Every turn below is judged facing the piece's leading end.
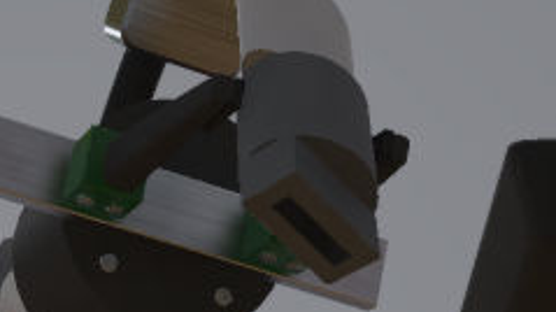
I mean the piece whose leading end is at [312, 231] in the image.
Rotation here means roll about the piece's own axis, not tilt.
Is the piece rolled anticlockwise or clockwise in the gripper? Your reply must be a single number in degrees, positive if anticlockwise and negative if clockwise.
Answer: -27
